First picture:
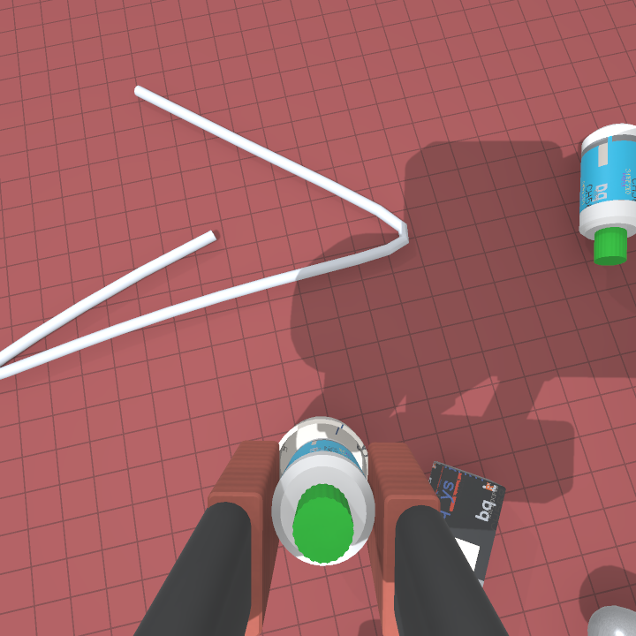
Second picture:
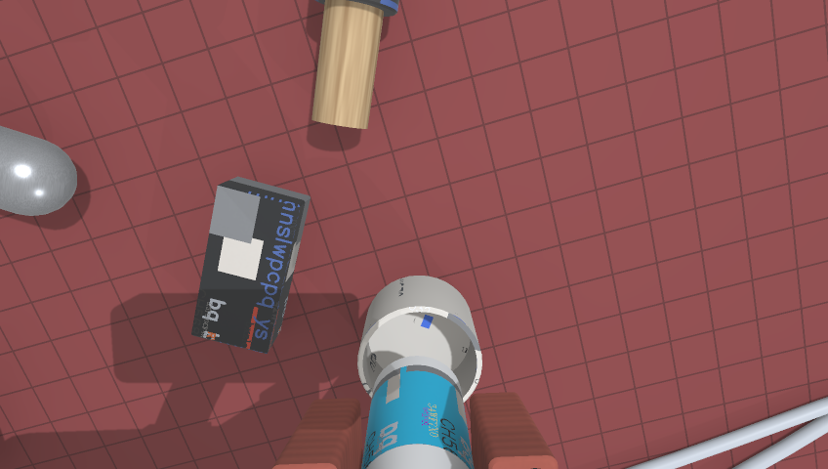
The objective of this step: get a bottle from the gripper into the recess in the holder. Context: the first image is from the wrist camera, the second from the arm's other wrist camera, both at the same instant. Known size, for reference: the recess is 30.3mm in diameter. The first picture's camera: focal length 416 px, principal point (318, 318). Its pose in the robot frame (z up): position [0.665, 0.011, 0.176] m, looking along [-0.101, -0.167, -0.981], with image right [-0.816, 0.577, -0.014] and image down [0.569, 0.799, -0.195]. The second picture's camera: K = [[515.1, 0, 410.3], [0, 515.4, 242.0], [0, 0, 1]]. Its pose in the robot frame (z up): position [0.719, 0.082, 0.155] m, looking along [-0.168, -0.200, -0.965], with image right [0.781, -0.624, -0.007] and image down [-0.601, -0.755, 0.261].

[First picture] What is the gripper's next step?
It's lined up and straight, so push it straight in.
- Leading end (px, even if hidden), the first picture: (323, 473)
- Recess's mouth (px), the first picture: (320, 470)
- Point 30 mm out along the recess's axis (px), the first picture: (320, 489)
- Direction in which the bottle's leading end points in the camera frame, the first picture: [0.01, 0.19, 0.98]
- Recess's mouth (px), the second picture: (419, 365)
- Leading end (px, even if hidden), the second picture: (417, 391)
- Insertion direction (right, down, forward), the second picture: [0.01, -0.26, 0.97]
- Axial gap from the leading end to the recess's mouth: 11 mm
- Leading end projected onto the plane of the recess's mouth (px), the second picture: (416, 368)
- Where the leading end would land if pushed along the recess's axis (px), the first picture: (323, 467)
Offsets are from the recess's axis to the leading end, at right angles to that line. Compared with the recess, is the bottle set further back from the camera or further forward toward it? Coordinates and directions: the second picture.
Further back
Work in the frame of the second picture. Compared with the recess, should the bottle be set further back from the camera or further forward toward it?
Further forward
